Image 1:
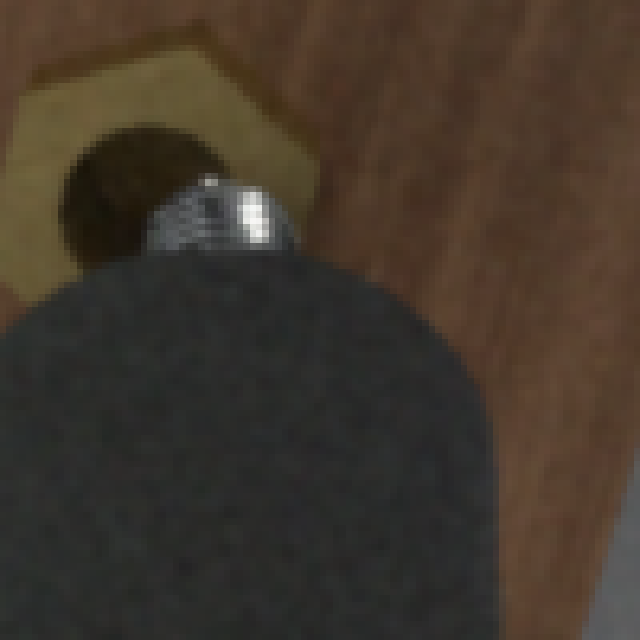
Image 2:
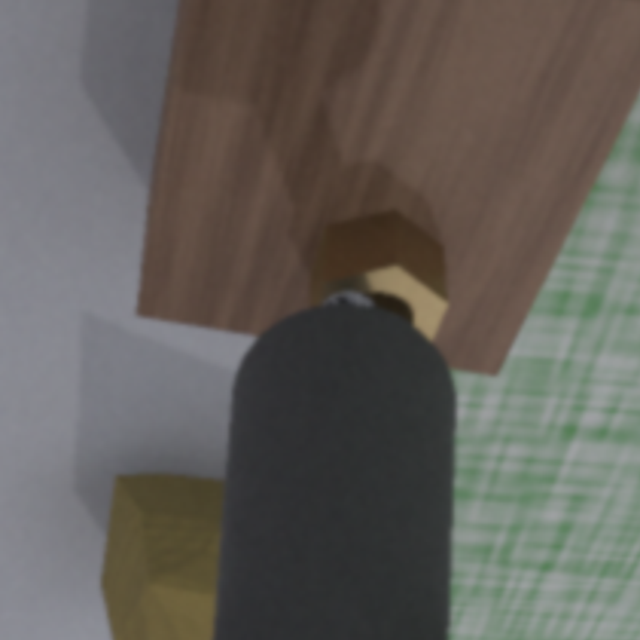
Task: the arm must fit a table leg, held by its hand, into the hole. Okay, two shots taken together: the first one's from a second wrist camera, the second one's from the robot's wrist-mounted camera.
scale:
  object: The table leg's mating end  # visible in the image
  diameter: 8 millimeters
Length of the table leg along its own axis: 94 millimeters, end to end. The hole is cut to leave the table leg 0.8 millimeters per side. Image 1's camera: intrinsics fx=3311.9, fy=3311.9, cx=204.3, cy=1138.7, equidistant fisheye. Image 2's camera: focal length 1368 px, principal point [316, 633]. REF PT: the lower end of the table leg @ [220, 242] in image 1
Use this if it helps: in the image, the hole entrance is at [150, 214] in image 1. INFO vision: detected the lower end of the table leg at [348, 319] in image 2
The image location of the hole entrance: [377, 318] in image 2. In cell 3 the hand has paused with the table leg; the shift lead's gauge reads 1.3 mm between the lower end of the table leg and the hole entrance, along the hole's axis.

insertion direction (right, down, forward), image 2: [0.01, -0.86, 0.52]
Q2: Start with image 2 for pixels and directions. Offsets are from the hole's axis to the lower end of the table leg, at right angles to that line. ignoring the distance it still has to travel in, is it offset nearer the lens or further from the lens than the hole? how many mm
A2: nearer the lens, 1.3 mm
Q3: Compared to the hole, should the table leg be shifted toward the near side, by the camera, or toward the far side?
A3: Toward the far side, 1.3 mm.
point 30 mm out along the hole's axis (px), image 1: [115, 346]
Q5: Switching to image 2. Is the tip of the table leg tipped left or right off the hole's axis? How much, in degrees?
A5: right, 1 degree
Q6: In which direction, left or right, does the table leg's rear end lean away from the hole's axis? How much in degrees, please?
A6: left, 1 degree
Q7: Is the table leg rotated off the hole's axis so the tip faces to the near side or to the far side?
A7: far side
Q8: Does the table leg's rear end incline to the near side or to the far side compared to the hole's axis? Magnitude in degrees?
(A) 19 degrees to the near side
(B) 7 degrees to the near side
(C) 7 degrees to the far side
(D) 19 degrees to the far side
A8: A
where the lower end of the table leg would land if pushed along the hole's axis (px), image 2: [348, 311]
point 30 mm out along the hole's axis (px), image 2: [380, 509]
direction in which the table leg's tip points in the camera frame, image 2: [0.04, -0.64, 0.77]
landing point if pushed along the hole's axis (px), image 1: [221, 237]
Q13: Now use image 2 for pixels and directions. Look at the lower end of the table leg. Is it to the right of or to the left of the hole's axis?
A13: left
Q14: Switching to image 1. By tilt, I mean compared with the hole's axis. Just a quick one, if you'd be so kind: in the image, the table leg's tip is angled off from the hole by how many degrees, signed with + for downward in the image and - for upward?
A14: -19°
